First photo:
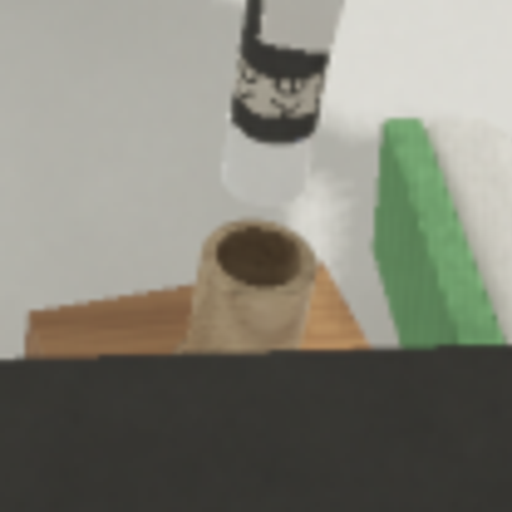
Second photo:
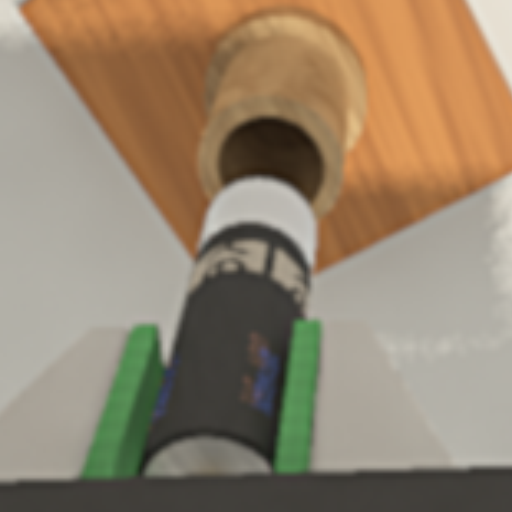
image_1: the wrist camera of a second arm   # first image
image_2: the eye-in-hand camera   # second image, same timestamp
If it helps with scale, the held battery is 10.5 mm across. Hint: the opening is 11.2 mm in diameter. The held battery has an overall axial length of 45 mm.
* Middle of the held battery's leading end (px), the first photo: [263, 180]
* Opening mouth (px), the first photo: [259, 256]
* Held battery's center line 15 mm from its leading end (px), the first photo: [279, 83]
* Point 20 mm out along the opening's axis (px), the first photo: [282, 135]
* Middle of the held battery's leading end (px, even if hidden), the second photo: [261, 229]
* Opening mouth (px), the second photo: [271, 168]
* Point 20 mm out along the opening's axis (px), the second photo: [254, 249]
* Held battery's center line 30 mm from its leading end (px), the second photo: [231, 390]
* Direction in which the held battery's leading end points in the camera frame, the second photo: [-0.02, -0.58, 0.81]
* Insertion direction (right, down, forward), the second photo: [-0.02, -0.57, 0.82]
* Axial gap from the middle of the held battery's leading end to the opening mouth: 13 mm
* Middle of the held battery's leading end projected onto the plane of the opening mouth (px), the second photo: [271, 180]
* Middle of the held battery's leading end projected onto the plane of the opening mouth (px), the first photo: [249, 255]
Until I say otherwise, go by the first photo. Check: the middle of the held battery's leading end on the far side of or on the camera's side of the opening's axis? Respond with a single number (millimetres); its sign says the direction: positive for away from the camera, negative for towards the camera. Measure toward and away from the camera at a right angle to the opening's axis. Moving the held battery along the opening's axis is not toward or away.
0
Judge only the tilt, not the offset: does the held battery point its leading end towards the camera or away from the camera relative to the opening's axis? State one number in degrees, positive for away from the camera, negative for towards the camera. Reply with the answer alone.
0
